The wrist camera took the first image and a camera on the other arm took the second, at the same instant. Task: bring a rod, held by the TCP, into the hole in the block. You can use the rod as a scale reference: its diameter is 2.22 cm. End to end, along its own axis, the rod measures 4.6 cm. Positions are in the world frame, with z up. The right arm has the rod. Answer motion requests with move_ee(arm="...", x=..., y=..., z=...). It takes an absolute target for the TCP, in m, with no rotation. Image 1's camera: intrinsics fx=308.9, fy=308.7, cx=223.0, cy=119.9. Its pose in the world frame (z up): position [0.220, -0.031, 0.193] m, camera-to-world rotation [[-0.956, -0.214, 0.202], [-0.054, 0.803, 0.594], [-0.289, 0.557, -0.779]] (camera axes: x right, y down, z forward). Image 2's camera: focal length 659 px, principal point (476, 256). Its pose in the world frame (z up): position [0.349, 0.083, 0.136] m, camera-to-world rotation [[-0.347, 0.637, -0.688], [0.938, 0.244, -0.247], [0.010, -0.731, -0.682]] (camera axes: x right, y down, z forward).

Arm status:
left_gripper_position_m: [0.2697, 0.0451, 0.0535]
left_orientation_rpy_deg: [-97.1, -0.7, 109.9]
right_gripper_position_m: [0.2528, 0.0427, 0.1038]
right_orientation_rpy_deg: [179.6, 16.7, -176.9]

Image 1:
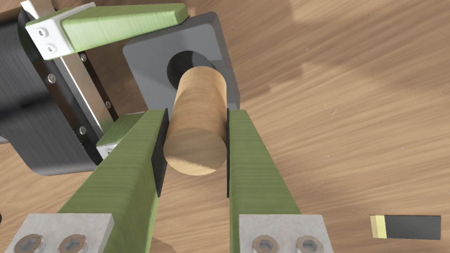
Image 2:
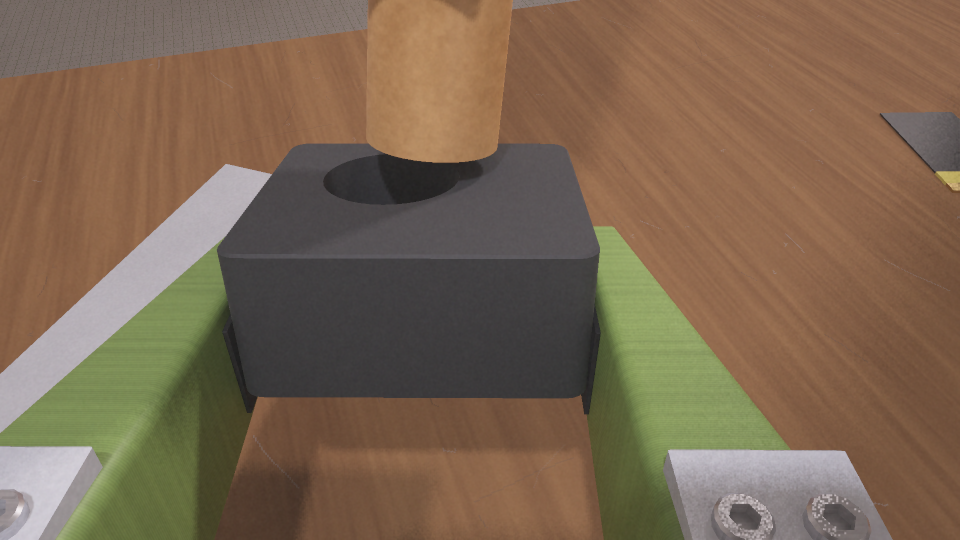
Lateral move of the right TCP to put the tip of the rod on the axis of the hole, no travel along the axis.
move_ee(arm="right", x=0.2595, y=0.0381, z=0.1049)
